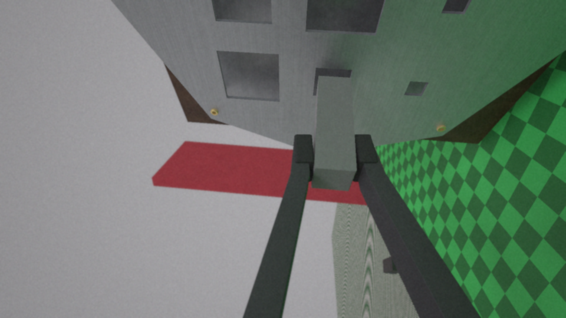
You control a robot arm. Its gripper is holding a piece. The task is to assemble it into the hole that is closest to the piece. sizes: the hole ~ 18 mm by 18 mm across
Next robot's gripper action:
It's lined up and straight, so guide it straight in.
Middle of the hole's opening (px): [331, 83]
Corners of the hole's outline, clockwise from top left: [315, 67], [352, 69], [346, 97], [312, 95]
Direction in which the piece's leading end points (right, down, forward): [0.10, -0.81, 0.58]
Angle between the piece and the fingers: 7°
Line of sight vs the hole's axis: 39°
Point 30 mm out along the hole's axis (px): [331, 126]
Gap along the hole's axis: 4.0 mm
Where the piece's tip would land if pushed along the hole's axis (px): [332, 83]
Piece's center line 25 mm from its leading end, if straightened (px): [332, 125]
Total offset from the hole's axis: 0.6 mm
